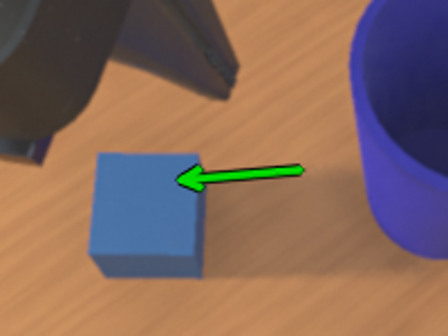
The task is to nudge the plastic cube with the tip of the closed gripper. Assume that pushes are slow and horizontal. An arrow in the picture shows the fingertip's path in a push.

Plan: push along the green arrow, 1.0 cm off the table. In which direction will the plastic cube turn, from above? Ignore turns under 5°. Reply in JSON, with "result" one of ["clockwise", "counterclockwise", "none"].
{"result": "counterclockwise"}
